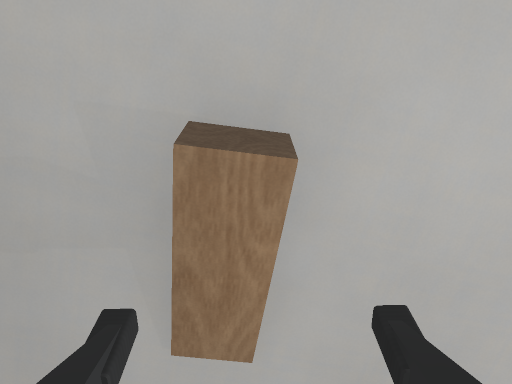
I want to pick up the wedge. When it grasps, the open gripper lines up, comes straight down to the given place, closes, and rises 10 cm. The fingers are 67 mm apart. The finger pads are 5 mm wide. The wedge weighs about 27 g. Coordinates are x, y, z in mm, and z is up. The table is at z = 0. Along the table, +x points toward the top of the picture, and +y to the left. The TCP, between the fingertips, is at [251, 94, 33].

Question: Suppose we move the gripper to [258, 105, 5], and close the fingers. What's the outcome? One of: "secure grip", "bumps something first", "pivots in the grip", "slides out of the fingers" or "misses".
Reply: secure grip

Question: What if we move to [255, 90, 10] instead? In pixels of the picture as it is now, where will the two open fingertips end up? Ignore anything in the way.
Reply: [168, 264] and [369, 262]
